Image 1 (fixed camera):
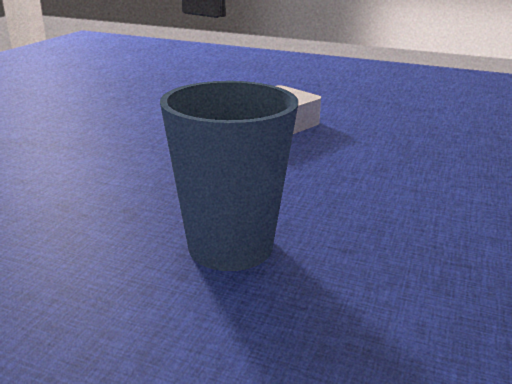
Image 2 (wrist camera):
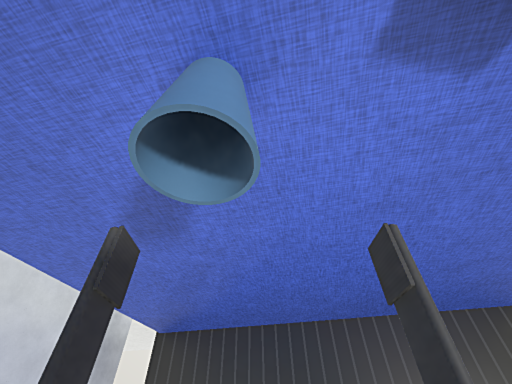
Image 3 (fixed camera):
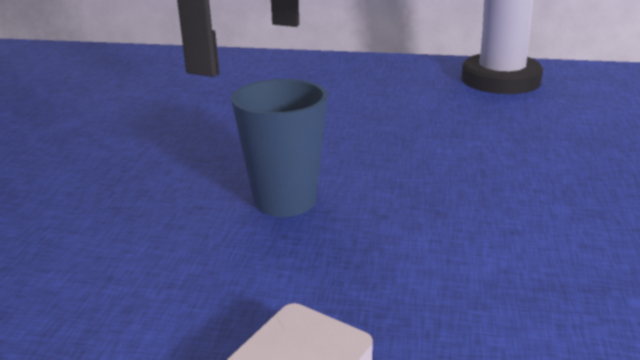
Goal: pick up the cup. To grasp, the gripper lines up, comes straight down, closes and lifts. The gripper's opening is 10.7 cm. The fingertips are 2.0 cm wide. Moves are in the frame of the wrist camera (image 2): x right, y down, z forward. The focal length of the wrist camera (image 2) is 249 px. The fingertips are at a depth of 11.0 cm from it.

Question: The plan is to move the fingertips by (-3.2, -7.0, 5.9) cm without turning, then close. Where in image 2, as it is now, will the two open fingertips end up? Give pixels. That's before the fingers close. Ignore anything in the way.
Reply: (128, 119) and (285, 118)

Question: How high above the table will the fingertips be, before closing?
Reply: 4.2 cm

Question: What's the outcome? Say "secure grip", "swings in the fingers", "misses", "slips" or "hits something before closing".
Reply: secure grip

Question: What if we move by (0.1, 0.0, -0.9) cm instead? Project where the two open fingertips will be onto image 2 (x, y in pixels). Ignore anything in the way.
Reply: (124, 242) and (386, 239)

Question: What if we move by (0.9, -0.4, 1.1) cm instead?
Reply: (162, 225) and (382, 223)
